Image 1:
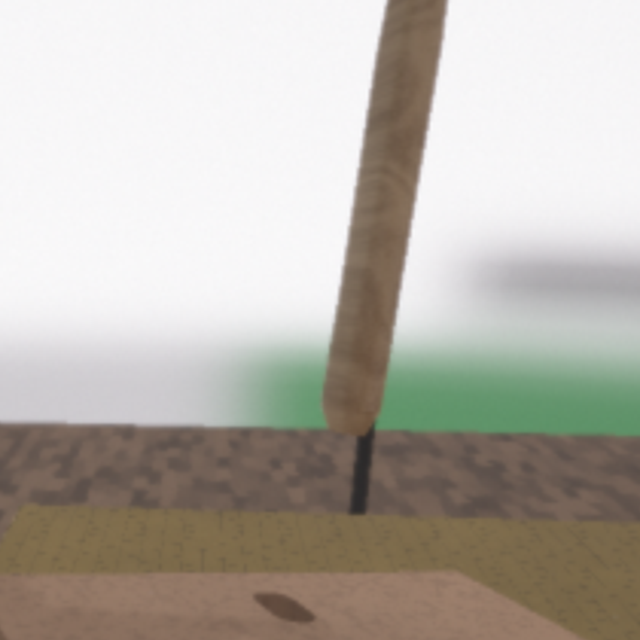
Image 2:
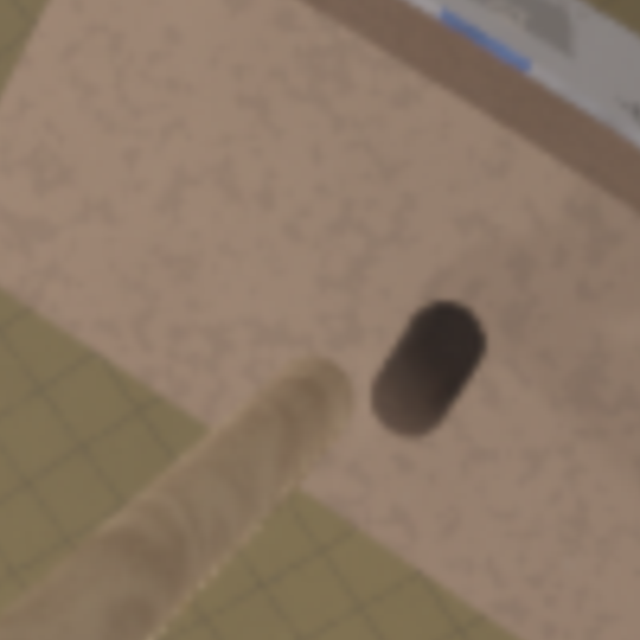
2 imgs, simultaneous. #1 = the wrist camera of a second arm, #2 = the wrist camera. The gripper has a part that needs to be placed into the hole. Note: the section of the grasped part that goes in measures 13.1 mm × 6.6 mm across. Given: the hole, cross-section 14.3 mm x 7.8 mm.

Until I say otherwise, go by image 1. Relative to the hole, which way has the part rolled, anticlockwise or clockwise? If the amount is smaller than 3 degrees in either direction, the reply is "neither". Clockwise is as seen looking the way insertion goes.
Clockwise

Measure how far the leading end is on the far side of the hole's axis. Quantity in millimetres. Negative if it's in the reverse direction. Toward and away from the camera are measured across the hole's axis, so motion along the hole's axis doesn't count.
2.9

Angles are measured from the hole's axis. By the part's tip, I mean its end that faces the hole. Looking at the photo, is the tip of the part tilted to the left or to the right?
To the right.

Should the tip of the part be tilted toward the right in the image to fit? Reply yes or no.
no

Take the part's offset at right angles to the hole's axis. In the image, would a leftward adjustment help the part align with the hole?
Yes

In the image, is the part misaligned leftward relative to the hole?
No

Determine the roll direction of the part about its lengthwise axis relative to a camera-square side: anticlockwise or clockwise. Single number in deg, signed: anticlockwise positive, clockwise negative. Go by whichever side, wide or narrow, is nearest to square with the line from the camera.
27

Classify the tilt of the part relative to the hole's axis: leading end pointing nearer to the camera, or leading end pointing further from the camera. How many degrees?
Nearer, 5 degrees

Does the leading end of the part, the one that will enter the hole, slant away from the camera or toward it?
toward
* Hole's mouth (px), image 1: (283, 606)
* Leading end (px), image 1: (345, 432)
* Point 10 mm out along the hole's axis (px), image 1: (294, 551)
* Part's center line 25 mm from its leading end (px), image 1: (372, 271)
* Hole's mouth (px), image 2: (427, 369)
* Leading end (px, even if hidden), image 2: (305, 412)
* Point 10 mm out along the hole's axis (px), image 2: (408, 393)
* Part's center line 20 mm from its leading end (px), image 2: (221, 495)
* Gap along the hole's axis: 30.2 mm
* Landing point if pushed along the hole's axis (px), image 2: (380, 337)
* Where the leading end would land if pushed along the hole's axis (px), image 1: (311, 606)

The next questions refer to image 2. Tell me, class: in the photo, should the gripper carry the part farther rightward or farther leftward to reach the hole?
It should carry it farther rightward.

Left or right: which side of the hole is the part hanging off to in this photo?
left
